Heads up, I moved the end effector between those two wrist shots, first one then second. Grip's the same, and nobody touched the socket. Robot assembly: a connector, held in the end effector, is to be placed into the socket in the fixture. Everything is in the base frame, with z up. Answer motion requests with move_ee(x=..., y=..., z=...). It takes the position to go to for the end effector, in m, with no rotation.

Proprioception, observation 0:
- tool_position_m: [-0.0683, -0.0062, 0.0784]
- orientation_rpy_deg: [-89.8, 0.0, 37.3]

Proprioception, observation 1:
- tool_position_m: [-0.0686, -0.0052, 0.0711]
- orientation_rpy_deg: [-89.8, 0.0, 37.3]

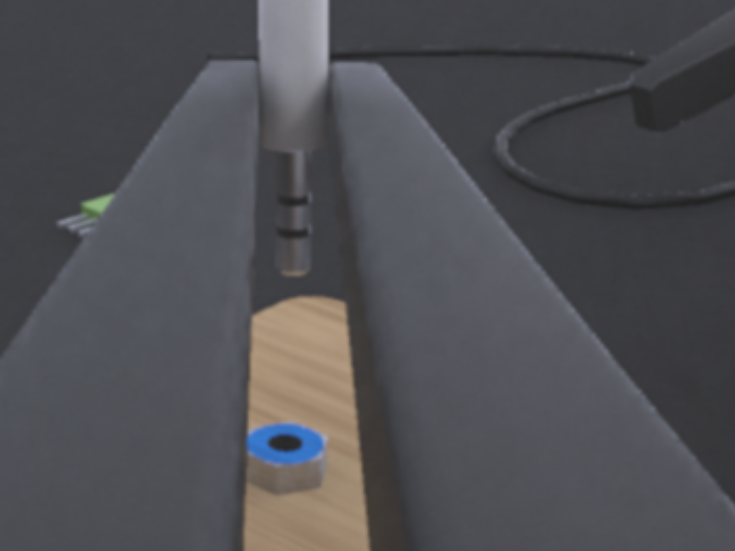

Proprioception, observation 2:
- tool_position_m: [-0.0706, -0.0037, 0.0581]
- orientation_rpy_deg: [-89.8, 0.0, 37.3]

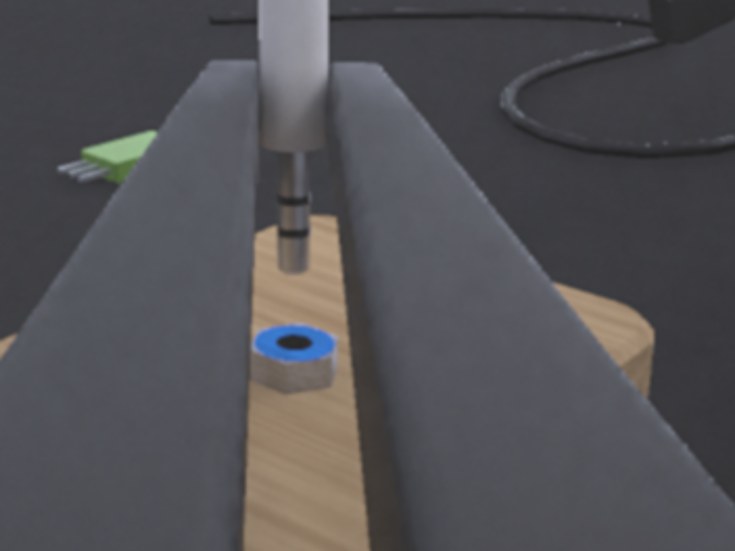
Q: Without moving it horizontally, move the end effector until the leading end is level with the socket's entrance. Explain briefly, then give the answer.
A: Now at [-0.0706, -0.0037, 0.0581]
Move by [0.0000, 0.0000, -0.0059]
x: -0.0706 + 0.0000 = -0.0706
y: -0.0037 + 0.0000 = -0.0037
z: 0.0581 - 0.0059 = 0.0522
Answer: move_ee(x=-0.0706, y=-0.0037, z=0.0522)
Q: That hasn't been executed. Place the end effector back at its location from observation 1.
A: move_ee(x=-0.0686, y=-0.0052, z=0.0711)
